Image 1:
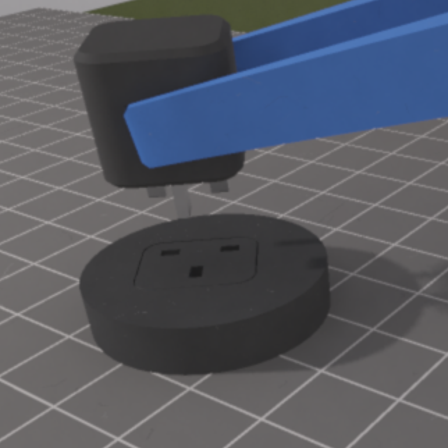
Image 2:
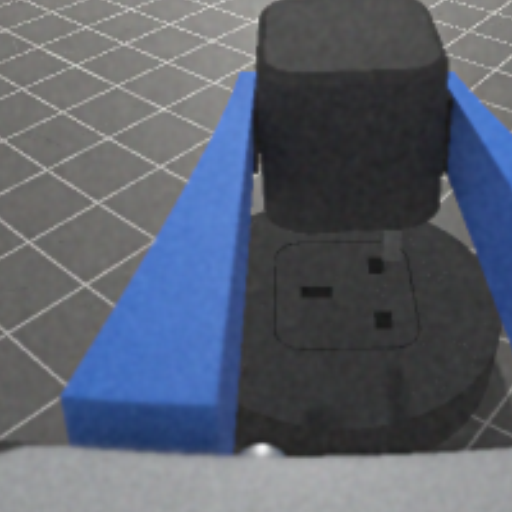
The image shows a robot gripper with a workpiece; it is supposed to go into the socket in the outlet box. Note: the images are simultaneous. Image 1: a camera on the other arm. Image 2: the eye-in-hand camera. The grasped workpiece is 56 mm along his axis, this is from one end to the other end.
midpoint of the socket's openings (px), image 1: (198, 262)
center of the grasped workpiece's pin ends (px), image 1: (187, 204)
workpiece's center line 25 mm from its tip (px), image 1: (173, 133)
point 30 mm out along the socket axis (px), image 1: (183, 181)
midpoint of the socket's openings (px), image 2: (344, 292)
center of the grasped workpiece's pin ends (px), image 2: (348, 228)
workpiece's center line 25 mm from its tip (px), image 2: (348, 145)
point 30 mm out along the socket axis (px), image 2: (350, 203)
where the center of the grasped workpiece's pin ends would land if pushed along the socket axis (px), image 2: (344, 291)
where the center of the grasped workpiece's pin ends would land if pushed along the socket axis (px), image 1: (197, 262)
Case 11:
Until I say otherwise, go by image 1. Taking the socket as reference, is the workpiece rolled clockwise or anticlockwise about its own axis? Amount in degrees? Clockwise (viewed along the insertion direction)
0 degrees
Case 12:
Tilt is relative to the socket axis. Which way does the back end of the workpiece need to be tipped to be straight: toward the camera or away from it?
The back end needs to be tipped away from the camera.
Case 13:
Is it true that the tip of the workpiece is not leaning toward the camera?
Yes
